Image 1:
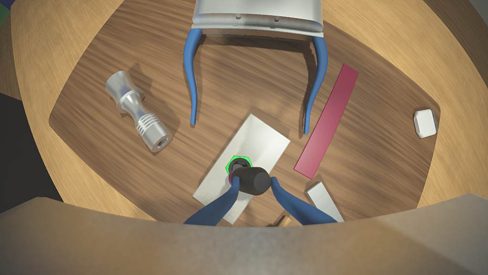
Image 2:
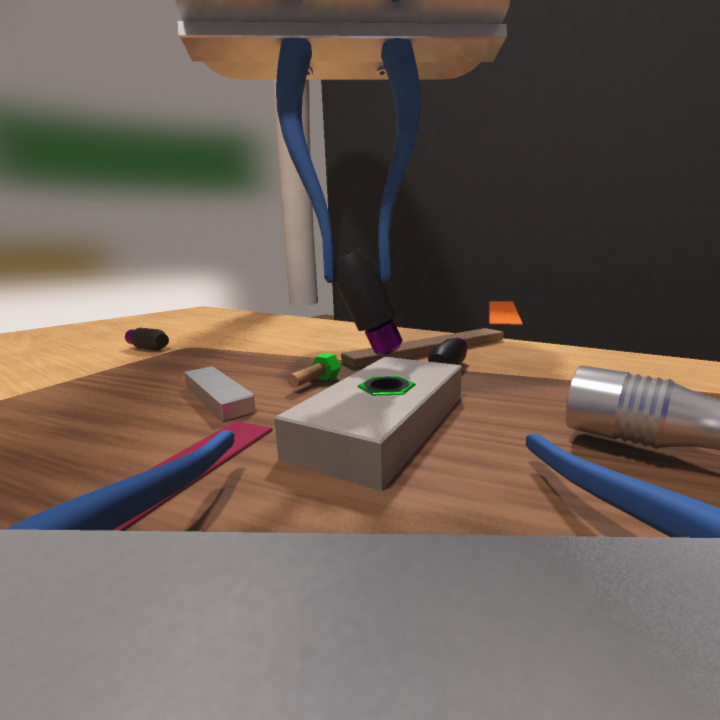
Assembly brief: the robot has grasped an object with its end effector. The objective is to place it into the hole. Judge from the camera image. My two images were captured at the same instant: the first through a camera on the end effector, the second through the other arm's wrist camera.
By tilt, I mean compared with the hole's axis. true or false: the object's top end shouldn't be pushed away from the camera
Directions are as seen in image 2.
false
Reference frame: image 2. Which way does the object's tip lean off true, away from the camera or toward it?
Away
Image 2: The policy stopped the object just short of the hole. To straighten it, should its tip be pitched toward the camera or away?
Its tip should be pitched toward the camera.
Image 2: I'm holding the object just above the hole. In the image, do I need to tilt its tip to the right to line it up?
No
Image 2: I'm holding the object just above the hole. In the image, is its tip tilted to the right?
Yes
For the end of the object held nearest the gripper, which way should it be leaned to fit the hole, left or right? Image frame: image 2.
right
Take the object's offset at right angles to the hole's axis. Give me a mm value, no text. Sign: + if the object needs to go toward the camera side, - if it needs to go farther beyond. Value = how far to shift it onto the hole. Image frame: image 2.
7
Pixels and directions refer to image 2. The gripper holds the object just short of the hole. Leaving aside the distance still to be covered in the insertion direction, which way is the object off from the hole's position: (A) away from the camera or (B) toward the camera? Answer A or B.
A
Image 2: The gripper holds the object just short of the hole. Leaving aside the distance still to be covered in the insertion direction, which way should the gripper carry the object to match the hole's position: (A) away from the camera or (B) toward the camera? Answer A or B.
B
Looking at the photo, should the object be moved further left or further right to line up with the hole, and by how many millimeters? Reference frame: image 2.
Further left, 2 mm
